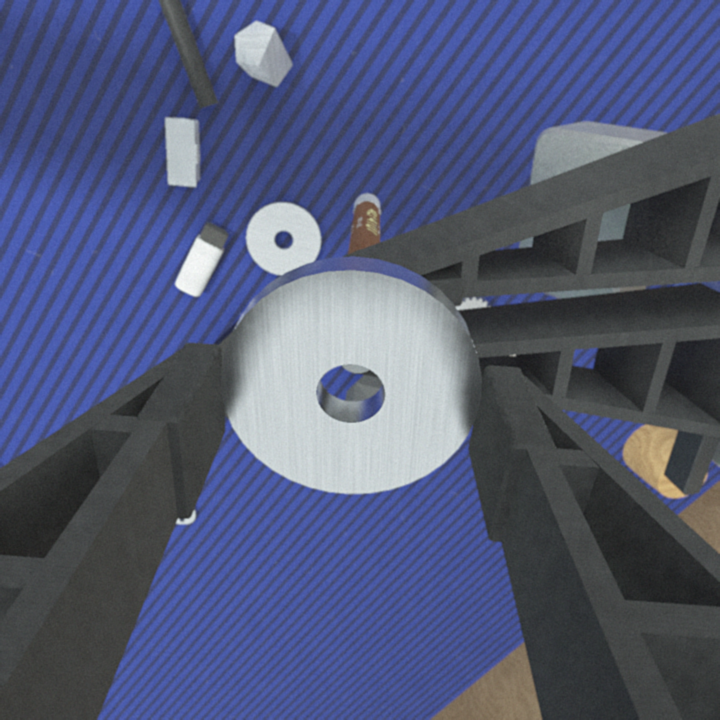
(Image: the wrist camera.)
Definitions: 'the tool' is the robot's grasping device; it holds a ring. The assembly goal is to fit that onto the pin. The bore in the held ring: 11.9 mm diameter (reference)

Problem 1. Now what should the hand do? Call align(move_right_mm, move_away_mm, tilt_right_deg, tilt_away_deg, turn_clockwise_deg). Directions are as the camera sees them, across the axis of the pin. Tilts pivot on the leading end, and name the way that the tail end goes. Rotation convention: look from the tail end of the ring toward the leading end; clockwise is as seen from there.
align(0.8, -1.6, 0, 0, 0)
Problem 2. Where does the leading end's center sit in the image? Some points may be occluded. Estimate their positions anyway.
[352, 374]
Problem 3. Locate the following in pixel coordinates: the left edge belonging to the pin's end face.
[338, 355]
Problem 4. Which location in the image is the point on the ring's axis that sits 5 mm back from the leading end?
[351, 388]
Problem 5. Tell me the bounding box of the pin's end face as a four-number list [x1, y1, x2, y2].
[338, 339, 376, 373]
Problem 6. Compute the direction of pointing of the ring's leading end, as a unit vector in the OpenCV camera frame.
[0.03, -0.48, 0.88]
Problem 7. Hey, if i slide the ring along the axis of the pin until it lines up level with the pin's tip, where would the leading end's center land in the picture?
[353, 363]
